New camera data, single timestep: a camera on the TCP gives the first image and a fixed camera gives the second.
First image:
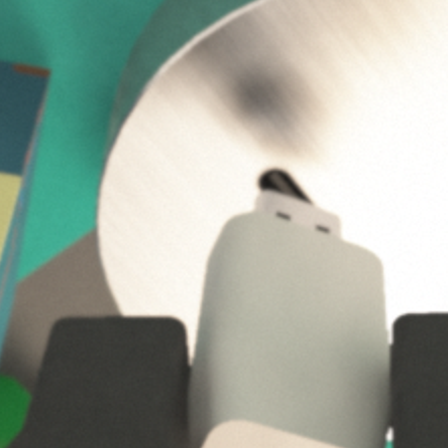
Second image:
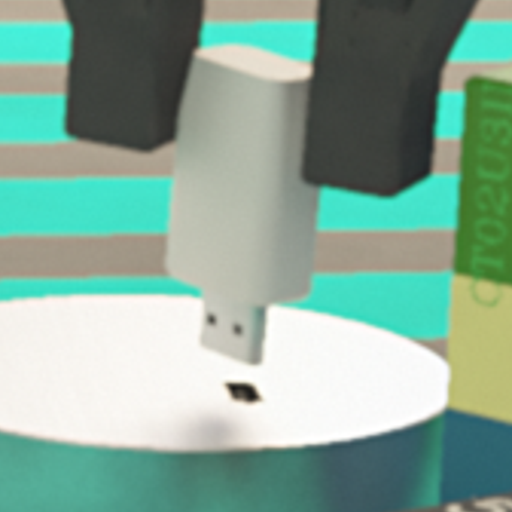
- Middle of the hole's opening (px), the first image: (292,202)
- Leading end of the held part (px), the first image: (298,210)
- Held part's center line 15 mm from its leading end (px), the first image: (293,331)
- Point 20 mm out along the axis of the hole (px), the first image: (298,364)
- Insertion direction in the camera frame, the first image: [-0.07, -0.49, 0.87]
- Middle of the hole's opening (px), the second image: (243,392)
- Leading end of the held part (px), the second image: (231,356)
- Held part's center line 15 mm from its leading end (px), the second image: (245,203)
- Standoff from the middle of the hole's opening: 3.9 mm
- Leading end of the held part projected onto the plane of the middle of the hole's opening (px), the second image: (229,396)
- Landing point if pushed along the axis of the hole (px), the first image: (297,183)
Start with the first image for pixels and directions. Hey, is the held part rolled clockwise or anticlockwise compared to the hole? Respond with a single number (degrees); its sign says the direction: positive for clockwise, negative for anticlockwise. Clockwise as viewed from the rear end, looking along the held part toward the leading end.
-35.2
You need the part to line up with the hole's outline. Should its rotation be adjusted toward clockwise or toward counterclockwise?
It should be adjusted toward clockwise.
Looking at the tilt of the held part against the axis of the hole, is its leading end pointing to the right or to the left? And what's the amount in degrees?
3.1 degrees right
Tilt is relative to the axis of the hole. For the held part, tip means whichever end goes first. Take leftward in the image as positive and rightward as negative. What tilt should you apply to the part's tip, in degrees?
3.1°
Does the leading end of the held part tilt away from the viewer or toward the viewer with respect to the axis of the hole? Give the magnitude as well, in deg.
0.9 degrees away
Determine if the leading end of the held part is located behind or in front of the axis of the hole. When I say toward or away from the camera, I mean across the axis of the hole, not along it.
In front
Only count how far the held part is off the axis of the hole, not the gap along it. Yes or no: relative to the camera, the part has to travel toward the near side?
No
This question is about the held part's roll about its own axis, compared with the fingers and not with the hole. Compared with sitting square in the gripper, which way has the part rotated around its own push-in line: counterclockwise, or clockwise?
It has rotated clockwise, by 23.7 degrees.
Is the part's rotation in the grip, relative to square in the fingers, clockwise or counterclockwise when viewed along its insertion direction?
Clockwise
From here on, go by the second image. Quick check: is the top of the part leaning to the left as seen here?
No.
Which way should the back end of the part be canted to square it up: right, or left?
It should be canted left.
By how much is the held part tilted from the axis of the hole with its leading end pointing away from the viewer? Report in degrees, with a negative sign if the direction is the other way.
2.0
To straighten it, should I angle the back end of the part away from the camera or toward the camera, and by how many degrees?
Away from the camera, 2.0 degrees
